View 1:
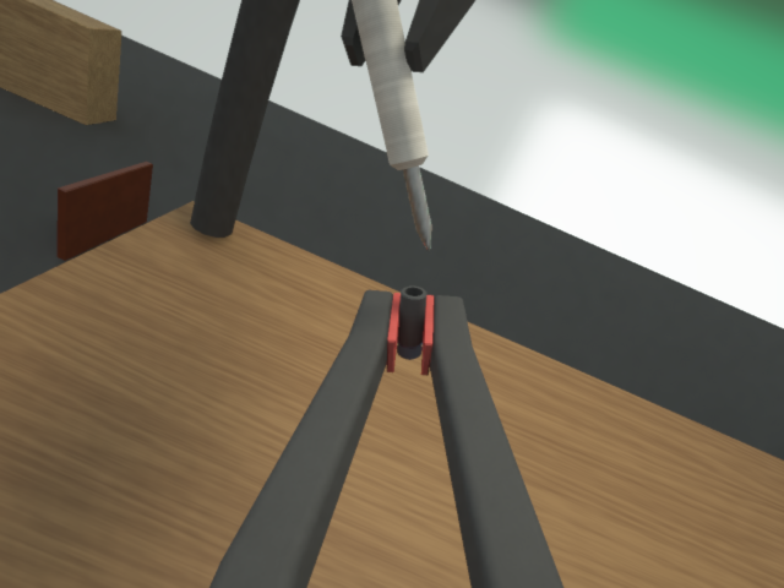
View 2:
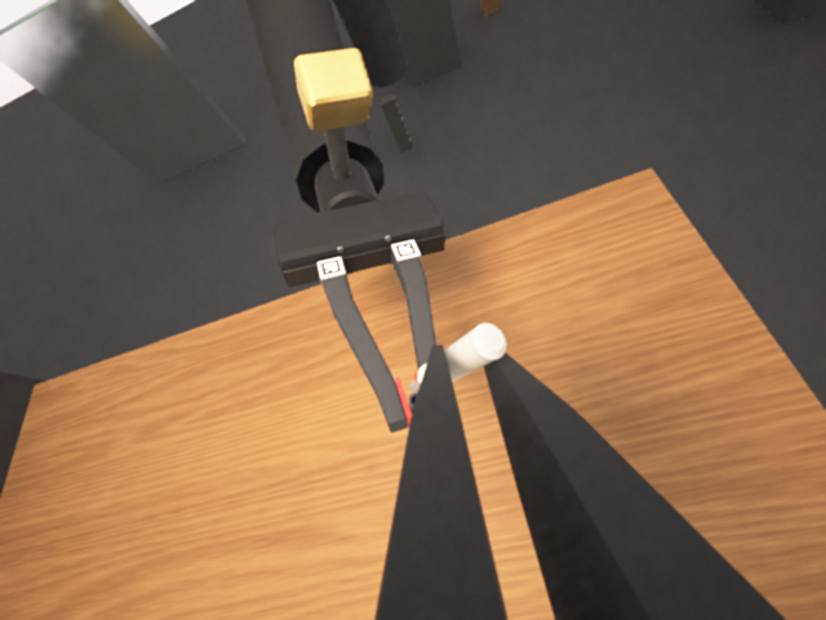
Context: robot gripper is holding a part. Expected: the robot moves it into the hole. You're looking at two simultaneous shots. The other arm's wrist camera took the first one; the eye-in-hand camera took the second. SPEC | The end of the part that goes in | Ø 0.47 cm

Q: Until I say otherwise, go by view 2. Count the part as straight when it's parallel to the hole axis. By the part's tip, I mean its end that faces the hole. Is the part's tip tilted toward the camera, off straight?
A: No.

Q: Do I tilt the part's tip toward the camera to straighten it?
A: Yes.

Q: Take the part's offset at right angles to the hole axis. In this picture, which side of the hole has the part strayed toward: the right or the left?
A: It has strayed toward the left.

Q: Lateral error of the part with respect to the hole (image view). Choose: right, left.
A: Left

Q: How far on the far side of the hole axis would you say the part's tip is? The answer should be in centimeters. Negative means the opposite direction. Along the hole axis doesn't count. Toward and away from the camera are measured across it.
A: 0.03
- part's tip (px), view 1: x=428, y=251
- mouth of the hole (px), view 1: x=413, y=291
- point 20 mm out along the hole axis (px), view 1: x=418, y=231
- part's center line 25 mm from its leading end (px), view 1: x=410, y=165
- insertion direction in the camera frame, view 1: [-0.04, 0.87, 0.49]
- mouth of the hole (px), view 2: x=416, y=400
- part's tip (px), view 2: x=409, y=390
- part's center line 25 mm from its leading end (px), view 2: x=429, y=377
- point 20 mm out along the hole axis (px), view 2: x=417, y=387
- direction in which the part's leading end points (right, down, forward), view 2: [-0.34, 0.39, 0.86]
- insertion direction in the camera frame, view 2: [-0.01, 0.50, 0.87]
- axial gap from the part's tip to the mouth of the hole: 1.48 cm
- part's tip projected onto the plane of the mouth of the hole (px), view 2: x=409, y=399
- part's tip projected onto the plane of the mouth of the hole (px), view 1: x=424, y=295
